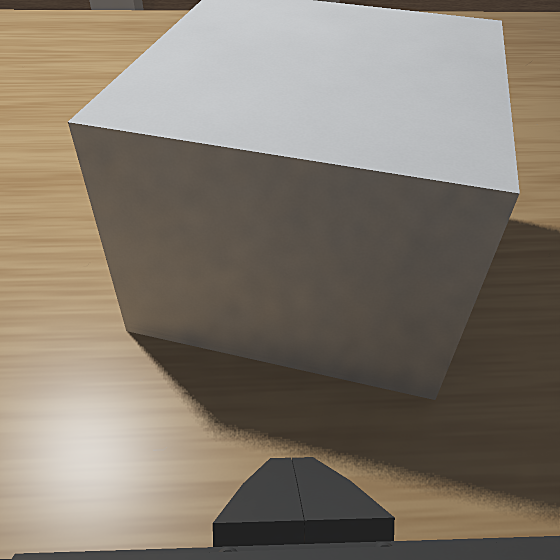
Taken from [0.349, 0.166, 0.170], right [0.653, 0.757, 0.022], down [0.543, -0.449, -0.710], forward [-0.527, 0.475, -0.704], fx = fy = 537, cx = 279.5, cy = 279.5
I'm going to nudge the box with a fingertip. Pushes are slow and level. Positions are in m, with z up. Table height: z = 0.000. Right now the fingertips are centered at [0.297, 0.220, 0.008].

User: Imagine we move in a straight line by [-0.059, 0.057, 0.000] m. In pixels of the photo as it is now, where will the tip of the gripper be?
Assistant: [299, 289]

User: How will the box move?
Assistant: It slides along with almost no turn.
